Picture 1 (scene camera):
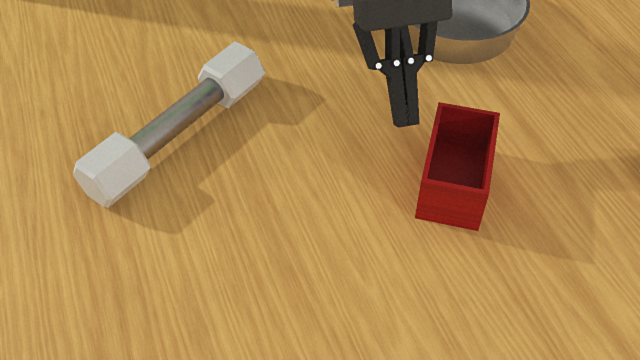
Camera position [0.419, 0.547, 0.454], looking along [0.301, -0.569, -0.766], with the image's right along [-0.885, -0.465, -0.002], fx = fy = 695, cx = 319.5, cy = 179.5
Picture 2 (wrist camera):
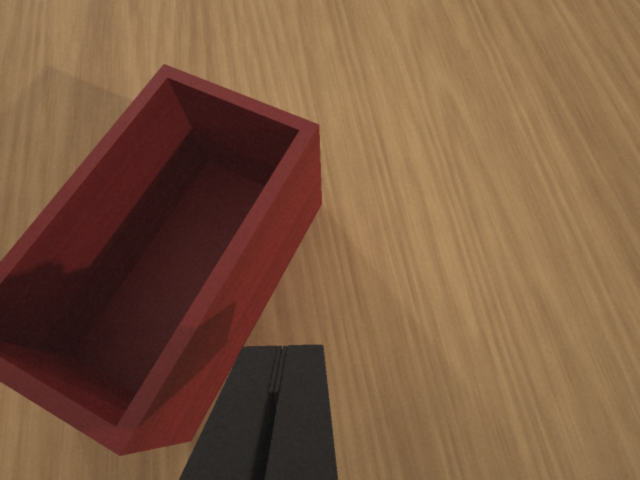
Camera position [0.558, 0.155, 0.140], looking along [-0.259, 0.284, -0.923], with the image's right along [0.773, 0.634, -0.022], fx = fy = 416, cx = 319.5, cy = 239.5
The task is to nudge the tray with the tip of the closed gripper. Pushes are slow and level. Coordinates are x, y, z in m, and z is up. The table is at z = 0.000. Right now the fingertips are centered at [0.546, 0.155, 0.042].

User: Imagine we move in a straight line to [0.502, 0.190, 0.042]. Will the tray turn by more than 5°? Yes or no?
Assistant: Yes

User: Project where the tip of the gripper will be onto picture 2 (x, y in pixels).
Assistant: [250, 169]

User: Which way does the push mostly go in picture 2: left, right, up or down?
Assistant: up

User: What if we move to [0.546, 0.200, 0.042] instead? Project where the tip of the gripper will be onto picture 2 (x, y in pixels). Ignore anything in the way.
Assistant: [402, 235]

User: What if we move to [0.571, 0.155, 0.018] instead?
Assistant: [364, 447]

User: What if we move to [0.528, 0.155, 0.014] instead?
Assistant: [249, 344]
